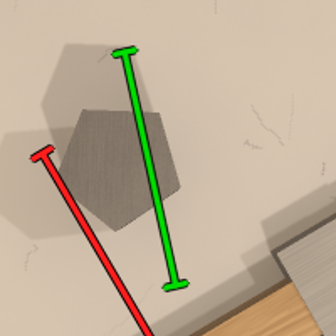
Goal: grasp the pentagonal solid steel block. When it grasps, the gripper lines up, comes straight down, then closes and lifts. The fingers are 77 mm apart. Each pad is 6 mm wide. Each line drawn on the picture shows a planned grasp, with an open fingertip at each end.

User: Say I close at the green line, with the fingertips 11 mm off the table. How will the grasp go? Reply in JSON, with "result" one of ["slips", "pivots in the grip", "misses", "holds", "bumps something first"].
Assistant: {"result": "holds"}
